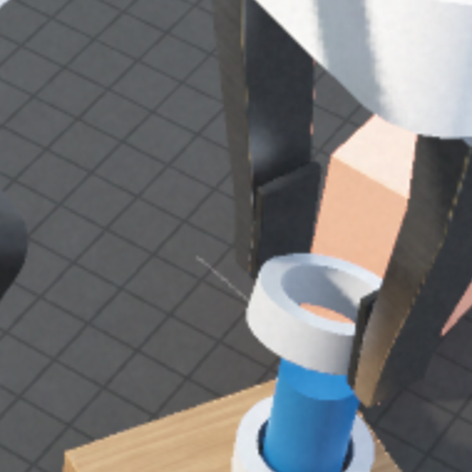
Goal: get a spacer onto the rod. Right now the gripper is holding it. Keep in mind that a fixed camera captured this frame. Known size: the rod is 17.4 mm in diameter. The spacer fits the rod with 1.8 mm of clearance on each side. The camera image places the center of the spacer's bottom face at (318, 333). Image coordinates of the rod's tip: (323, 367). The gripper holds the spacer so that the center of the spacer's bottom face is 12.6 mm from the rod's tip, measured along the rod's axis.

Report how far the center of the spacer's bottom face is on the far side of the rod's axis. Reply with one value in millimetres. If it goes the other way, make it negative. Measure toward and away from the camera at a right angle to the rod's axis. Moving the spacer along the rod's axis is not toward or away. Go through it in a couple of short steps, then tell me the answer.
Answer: Bottom at (318, 333), rod at (323, 367)
Gap along the axis ≈ 12.6 mm
Pushed straight on, it lands at (309, 374)
Its miss has a component of 10.3 px toward the camera
Scale that way ≈ 3.76 px/mm
Offset = 10.3 / 3.76 = 2.7 mm
Answer: -2.7
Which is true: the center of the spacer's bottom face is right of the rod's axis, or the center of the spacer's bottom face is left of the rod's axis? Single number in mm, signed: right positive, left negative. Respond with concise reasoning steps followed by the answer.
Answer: Bottom at (318, 333), rod at (323, 367)
Gap along the axis ≈ 12.6 mm
Pushed straight on, it lands at (309, 374)
Its miss has a component of 12.2 px left
Scale that way ≈ 4.99 px/mm
Offset = 12.2 / 4.99 = 2.4 mm
Answer: -2.4
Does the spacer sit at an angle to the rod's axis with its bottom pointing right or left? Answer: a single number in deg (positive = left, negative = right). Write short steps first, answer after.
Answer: Bottom at (318, 333)
10 mm back along its center line: (333, 290)
If it were straight, that would be at (326, 298)
The difference has a component of 5.3 px right
At about 5.23 px/mm, that's 5.3 / 5.23 = 1.0 mm
Its tail end leans asin(1.0 / 10) = 6° that way, so its bottom points left
Answer: 6
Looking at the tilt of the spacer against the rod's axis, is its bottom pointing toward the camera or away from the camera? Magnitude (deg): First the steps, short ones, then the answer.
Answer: Bottom at (318, 333)
10 mm back along its center line: (333, 290)
If it were straight, that would be at (326, 298)
The difference has a component of 12.2 px away from the camera
At about 3.82 px/mm, that's 12.2 / 3.82 = 3.2 mm
Its tail end leans asin(3.2 / 10) = 19° that way, so its bottom points toward the camera
Answer: toward, 19°
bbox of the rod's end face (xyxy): [281, 334, 366, 400]
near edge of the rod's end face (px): (316, 399)
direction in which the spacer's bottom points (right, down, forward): [-0.21, 0.77, 0.60]
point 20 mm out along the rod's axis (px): (339, 300)
